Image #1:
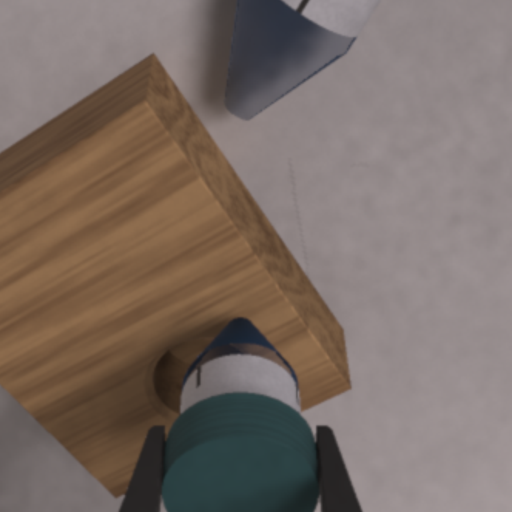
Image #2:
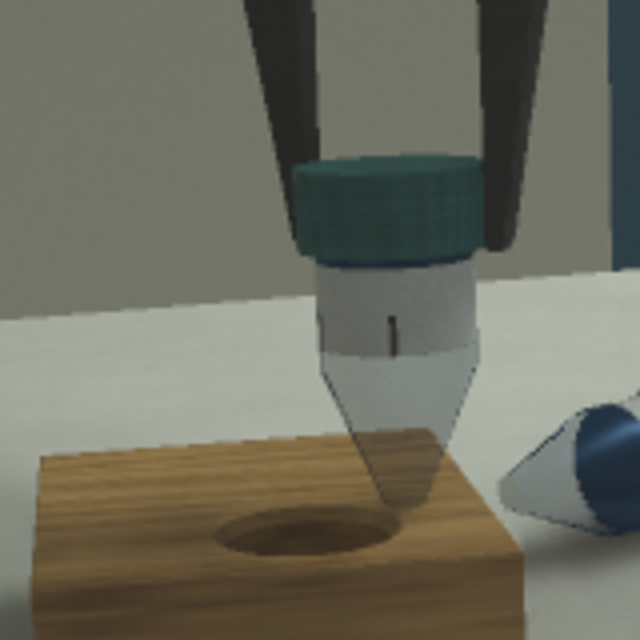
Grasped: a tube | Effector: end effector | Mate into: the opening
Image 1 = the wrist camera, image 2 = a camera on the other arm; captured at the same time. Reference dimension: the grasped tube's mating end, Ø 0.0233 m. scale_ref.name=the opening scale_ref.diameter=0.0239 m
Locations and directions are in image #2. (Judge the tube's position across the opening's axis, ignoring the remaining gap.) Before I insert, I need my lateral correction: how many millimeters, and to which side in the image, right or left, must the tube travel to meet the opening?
14.4 mm, left
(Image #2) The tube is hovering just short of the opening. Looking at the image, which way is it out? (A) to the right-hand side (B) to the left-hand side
A
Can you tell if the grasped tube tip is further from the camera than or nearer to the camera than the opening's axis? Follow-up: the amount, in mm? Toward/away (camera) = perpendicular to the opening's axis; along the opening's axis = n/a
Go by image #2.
further, 11.1 mm
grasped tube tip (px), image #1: [240, 328]
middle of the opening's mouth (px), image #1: [204, 386]
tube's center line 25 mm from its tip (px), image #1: [240, 402]
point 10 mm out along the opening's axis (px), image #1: [203, 414]
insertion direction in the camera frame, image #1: [0.00, -0.65, 0.76]
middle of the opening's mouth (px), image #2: [308, 530]
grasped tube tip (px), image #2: [405, 504]
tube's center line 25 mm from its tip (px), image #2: [397, 340]
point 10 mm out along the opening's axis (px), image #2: [304, 463]
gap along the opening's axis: 0.2 mm
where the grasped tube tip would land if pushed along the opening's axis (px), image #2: [405, 505]
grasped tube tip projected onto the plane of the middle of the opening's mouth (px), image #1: [240, 327]
